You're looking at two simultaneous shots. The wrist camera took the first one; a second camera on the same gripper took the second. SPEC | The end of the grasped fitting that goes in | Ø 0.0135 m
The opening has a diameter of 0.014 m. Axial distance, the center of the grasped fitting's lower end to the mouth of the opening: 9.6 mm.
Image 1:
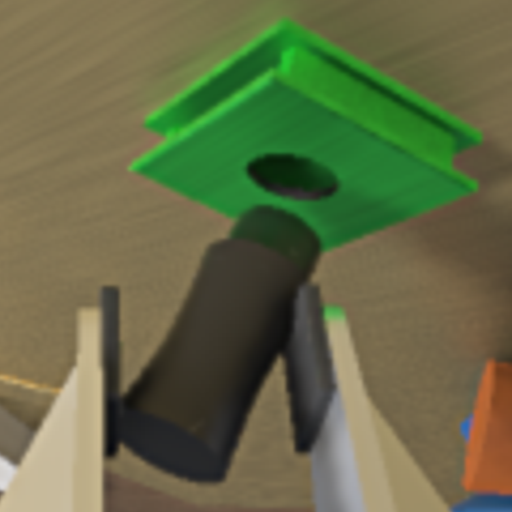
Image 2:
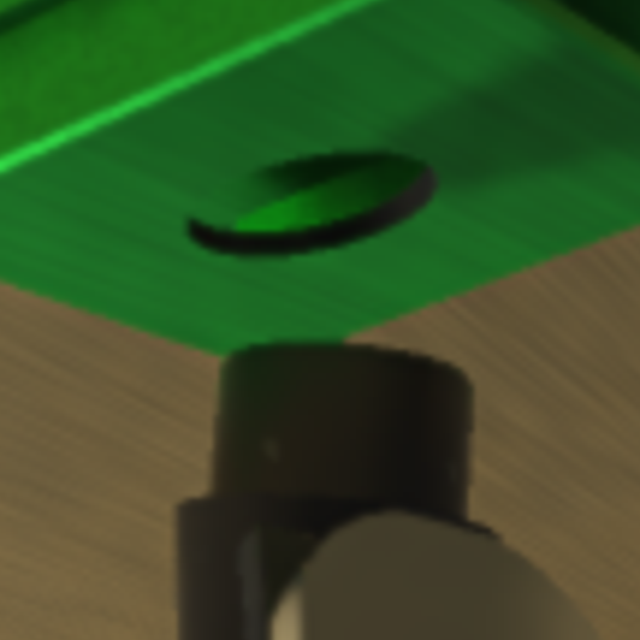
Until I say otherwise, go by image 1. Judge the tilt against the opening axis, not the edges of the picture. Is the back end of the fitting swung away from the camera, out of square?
No
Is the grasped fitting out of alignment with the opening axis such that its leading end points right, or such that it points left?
right
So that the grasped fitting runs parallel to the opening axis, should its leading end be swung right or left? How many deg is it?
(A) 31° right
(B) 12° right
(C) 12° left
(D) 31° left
C
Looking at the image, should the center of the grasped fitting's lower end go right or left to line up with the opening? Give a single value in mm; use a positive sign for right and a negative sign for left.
-0.1
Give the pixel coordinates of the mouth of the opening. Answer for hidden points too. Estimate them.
(292,177)
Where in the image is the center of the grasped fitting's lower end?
(280,236)
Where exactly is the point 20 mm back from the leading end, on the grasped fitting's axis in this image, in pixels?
(222,346)
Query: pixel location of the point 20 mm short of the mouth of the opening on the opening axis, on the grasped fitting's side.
(265,302)
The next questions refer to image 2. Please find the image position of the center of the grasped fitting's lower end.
(346,369)
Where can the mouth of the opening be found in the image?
(311,206)
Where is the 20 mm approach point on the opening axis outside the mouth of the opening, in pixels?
(386,559)
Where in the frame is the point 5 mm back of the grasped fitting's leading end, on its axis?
(339,462)
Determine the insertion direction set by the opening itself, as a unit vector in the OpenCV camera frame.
[-0.14, -0.89, 0.43]
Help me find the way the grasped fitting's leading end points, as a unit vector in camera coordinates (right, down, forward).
[0.11, -0.95, 0.30]
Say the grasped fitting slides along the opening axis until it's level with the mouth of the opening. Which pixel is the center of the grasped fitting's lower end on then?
(311,206)
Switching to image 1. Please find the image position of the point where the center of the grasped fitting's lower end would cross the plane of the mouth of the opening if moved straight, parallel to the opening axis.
(292,177)
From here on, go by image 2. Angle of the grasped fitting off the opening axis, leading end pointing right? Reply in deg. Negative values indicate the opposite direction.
16
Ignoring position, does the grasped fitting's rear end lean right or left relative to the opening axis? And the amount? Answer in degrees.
16° left
